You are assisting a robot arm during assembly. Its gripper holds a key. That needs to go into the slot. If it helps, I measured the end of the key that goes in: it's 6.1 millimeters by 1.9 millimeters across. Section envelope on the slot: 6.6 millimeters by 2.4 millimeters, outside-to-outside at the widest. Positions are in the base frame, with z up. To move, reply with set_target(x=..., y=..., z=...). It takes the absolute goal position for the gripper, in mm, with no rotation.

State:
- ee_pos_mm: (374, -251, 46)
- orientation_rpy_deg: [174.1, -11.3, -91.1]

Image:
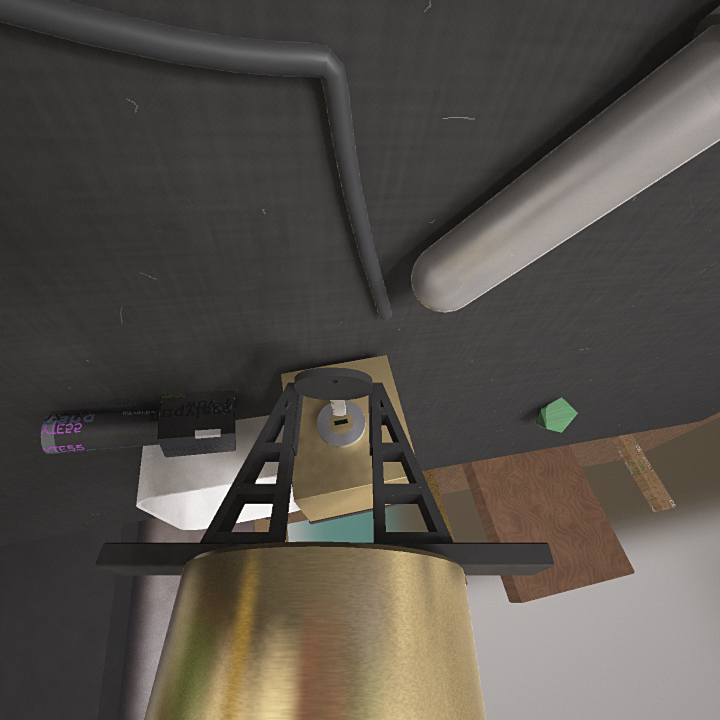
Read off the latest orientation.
[174.1, -11.3, -91.1]
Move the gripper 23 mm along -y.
set_target(x=374, y=-274, z=46)
